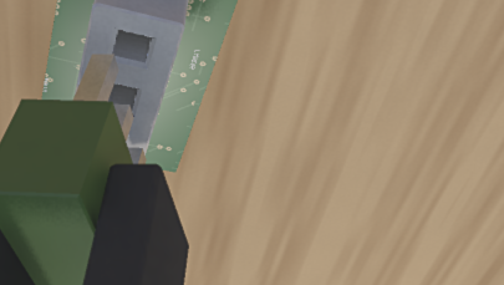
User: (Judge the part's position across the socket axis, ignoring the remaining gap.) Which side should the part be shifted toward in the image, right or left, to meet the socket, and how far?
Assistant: Left, 1.0 mm

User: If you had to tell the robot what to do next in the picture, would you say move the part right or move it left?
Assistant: I'd say move it left.

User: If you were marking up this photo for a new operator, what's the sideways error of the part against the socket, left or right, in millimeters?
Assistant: Right, 1.0 mm

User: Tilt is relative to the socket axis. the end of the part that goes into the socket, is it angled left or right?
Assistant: right

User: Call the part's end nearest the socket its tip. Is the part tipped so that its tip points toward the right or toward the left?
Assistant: Its tip points toward the right.

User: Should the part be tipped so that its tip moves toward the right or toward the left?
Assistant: Its tip should move toward the left.

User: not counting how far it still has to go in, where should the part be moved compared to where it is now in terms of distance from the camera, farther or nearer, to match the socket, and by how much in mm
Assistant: farther, 0.6 mm

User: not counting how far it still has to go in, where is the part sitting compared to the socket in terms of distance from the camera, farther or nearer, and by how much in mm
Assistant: nearer, 0.6 mm

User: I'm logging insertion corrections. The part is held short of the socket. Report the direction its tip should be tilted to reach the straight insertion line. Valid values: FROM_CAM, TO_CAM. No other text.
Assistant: FROM_CAM

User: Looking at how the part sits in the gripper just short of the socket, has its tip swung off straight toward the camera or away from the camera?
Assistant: Its tip has swung 7° toward the camera.

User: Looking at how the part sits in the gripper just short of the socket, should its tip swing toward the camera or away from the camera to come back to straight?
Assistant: Its tip should swing 7° away from the camera.

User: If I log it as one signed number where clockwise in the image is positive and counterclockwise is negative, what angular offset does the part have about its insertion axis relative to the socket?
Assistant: -21°
